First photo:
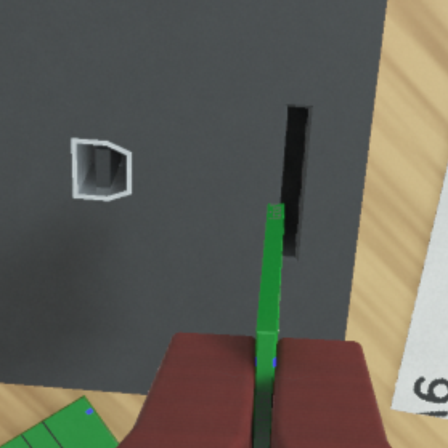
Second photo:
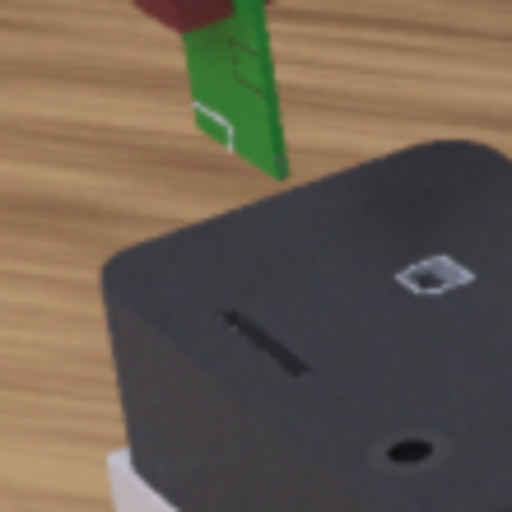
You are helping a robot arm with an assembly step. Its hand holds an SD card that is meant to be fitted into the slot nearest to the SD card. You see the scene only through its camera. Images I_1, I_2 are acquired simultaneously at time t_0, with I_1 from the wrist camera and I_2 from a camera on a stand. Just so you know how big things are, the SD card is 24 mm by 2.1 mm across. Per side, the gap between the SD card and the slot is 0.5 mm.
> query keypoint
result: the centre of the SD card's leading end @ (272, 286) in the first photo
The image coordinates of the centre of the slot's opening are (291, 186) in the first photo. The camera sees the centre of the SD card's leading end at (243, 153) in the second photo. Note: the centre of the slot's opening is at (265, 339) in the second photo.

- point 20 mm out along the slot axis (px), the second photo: (247, 222)
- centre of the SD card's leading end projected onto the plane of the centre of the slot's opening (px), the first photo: (281, 192)
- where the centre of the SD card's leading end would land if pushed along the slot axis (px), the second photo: (270, 333)
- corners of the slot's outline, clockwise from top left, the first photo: (287, 107), (308, 109), (295, 258), (275, 257)
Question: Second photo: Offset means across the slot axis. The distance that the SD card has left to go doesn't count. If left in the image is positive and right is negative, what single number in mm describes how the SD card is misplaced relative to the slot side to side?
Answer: -0.9 mm
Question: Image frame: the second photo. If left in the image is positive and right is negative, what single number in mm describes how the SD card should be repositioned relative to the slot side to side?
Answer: +0.9 mm
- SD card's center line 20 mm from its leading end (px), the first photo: (266, 367)
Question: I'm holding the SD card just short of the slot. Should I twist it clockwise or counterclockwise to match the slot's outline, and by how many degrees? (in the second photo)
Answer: Clockwise, 1.8 degrees.
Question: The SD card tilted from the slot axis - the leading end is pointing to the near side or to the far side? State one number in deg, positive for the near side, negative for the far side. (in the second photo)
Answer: -0.5
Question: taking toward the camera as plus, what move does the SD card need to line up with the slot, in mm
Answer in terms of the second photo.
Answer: +1.6 mm
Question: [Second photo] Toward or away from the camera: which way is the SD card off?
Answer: Away from the camera
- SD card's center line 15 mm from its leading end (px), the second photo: (228, 61)
